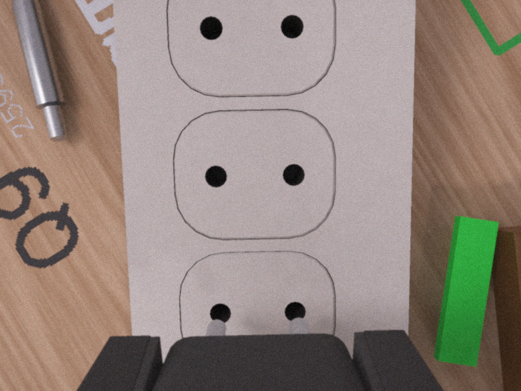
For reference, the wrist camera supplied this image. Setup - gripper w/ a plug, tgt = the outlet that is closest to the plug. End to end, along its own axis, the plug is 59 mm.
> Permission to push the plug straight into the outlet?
Yes. It's lined up and straight, so slide it straight in.
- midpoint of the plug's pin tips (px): [257, 326]
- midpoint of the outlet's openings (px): [257, 312]
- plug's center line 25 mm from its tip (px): [258, 383]
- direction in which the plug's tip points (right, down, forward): [-0.01, -0.13, 0.99]
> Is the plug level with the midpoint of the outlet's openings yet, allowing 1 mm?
no
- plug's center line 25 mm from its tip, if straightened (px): [258, 383]
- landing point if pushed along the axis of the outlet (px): [257, 311]
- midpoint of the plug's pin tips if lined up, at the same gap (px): [257, 328]
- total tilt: 0°
